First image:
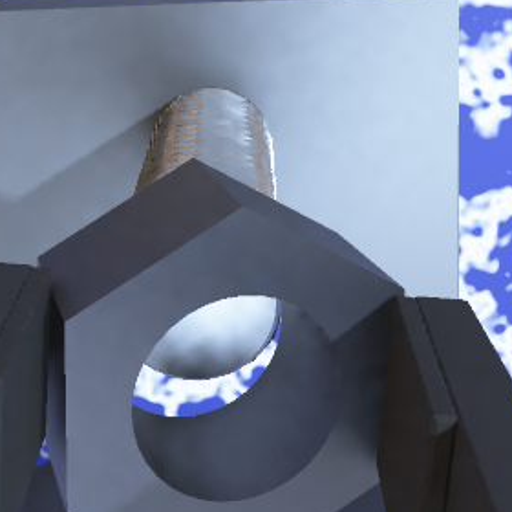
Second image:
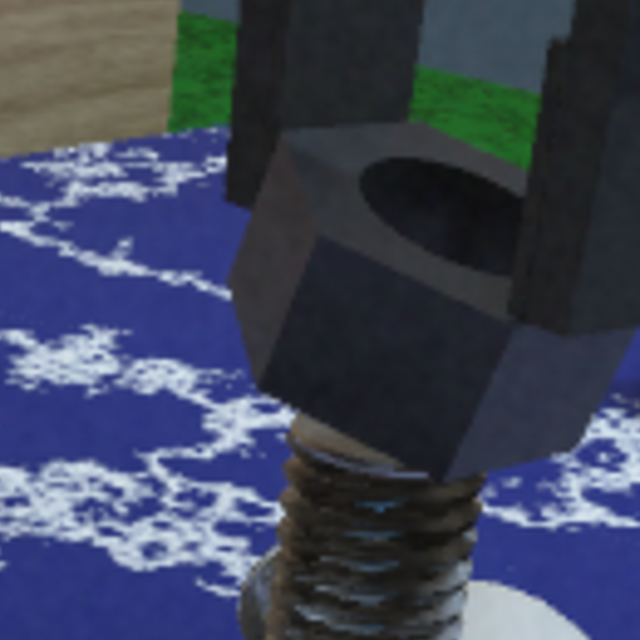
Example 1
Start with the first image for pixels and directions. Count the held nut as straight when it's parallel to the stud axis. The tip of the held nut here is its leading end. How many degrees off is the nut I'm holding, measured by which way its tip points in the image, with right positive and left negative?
-18°
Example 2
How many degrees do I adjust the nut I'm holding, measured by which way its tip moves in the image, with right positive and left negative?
18°
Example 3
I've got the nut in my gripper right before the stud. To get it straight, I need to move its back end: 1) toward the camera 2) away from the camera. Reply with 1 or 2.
2
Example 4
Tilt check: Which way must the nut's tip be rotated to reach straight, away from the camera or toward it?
The tip must be rotated 2° toward the camera.
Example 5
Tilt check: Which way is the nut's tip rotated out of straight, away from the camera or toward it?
The tip is rotated 2° away from the camera.
